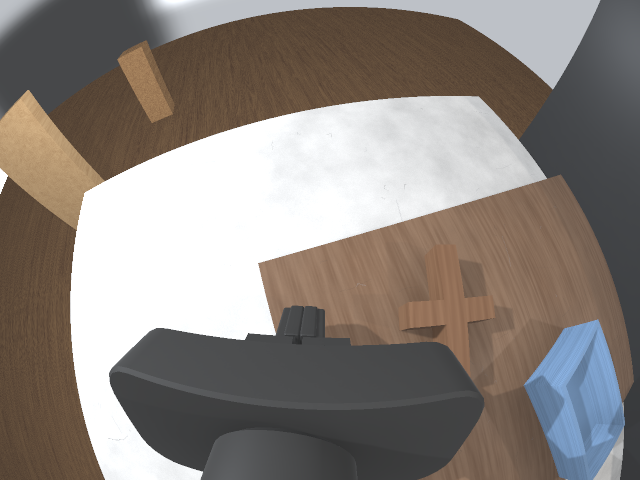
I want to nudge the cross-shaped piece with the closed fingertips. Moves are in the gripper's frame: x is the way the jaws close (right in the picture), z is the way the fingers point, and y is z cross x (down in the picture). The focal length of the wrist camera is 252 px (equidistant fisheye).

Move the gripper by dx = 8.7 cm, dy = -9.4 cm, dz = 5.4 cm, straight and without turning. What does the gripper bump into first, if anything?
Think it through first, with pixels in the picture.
Path of the gripper's tip: (304, 317) to (423, 169)
Height above the table: 1.6 cm to 3.0 cm
Nothing is in the way.
Answer: Nothing
